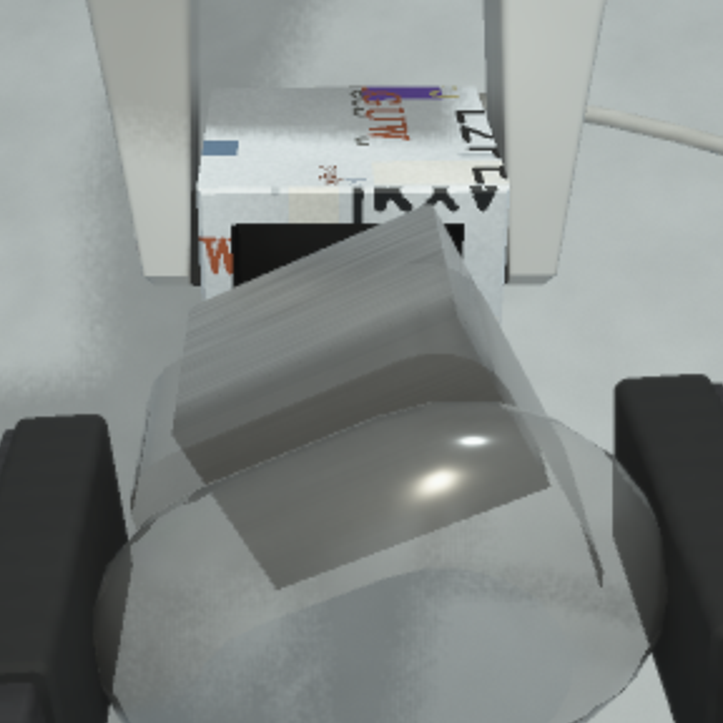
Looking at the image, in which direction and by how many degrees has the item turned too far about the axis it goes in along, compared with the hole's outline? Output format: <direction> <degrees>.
counterclockwise 27

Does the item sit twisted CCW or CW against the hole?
It sits twisted 27° CCW.

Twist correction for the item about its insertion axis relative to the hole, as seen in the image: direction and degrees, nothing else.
clockwise 27°

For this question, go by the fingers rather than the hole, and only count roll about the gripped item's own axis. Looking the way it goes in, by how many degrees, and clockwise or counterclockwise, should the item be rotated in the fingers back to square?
It should be rotated 22° clockwise back to square.

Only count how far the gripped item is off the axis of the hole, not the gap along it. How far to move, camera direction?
12.6 mm away from the camera.

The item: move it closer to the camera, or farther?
Farther

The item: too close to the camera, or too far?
Too close
